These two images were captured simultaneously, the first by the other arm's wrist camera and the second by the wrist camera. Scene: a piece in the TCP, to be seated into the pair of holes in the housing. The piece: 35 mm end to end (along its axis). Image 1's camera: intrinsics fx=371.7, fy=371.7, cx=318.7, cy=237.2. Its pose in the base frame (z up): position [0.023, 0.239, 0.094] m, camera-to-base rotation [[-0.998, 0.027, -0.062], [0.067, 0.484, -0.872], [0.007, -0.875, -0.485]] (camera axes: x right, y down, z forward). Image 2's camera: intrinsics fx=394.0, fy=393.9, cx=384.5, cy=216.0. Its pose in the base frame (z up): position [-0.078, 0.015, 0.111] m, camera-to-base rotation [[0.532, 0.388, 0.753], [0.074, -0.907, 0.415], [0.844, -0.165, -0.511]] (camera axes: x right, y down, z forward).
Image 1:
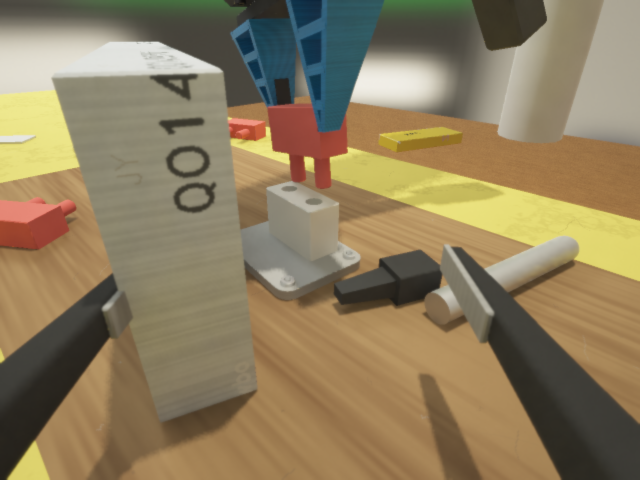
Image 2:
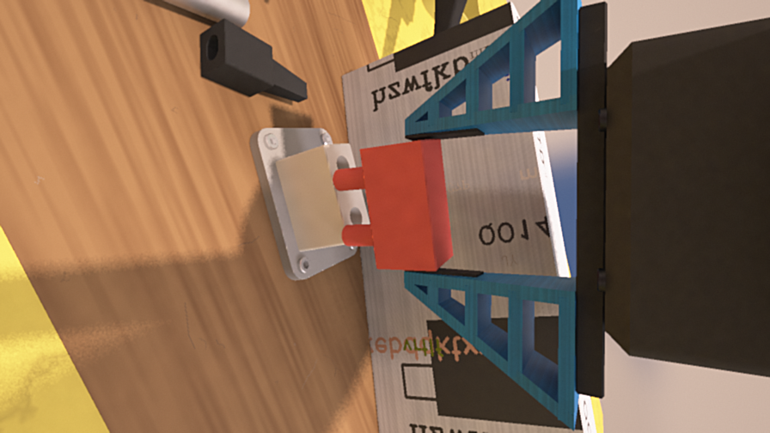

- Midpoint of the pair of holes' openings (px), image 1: x=301, y=194
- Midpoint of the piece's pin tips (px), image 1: x=310, y=183
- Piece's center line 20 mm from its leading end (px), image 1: x=307, y=140
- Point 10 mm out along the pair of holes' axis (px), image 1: x=300, y=173
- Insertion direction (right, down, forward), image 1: [-0.01, 0.87, 0.48]
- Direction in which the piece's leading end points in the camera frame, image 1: [0.08, 0.92, 0.39]
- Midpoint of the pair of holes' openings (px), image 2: x=349, y=191
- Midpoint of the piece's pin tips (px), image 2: x=342, y=208
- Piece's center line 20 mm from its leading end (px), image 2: x=393, y=205
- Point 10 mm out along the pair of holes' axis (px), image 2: x=372, y=186
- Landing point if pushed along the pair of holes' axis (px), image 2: x=338, y=209
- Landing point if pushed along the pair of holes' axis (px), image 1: x=310, y=187
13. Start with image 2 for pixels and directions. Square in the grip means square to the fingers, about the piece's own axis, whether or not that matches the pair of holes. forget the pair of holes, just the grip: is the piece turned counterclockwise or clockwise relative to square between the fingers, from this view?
counterclockwise
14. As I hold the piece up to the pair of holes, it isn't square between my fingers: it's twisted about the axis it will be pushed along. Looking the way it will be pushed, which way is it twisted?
Counterclockwise
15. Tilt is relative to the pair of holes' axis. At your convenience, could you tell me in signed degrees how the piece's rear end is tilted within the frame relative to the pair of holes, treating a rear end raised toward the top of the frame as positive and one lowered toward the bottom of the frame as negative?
-8°
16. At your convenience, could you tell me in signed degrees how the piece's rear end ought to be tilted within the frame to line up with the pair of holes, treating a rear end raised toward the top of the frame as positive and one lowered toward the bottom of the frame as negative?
+8°
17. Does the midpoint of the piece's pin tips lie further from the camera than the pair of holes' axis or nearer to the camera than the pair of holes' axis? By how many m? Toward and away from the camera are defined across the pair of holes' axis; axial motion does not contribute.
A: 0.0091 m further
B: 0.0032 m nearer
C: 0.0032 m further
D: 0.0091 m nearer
D
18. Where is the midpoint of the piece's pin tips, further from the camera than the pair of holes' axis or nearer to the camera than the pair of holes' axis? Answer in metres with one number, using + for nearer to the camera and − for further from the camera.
0.0091
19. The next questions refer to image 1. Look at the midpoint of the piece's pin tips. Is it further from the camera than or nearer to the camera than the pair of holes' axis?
Further
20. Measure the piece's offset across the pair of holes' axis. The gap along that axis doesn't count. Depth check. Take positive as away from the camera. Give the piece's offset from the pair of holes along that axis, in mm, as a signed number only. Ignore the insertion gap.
+9.4
